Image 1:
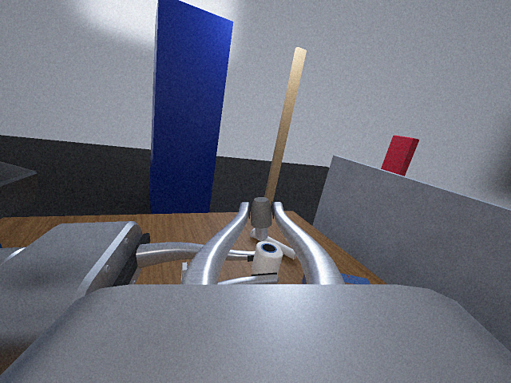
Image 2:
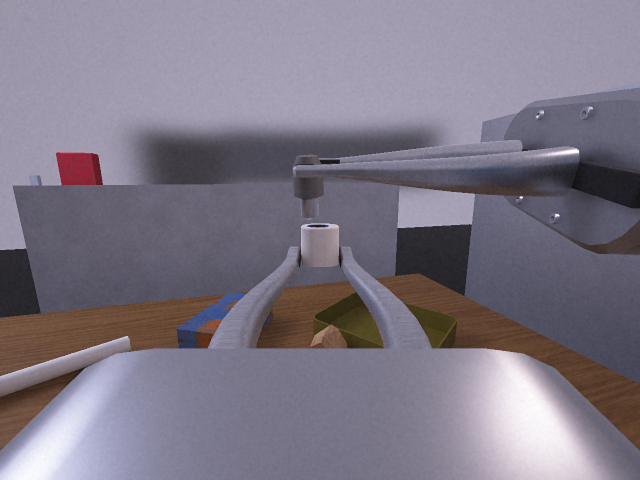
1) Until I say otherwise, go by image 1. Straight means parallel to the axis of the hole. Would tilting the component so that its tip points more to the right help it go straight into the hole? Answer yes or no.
no
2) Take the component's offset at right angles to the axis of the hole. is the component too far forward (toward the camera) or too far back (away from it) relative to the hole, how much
too far back, 2.1 mm
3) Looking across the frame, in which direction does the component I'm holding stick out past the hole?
To the left.
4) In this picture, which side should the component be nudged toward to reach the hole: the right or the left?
It should be nudged toward the right.
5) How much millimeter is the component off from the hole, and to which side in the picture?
7.8 mm to the left
